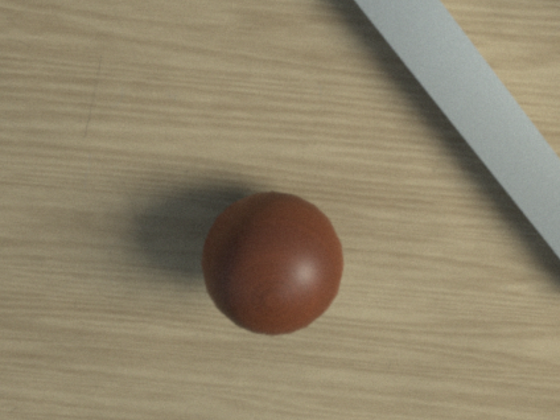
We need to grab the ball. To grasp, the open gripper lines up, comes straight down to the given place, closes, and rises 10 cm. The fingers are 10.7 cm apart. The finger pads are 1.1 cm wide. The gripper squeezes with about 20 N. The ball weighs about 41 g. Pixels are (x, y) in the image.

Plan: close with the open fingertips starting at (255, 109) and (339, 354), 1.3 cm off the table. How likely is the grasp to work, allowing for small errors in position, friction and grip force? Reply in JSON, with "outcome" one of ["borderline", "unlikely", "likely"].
{"outcome": "borderline"}
